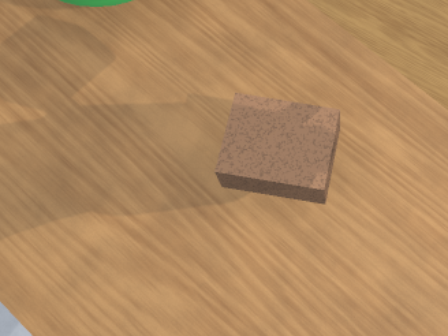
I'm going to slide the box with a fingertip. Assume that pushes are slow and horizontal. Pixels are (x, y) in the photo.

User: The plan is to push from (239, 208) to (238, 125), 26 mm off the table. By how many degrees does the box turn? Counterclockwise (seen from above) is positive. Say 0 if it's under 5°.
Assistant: -51
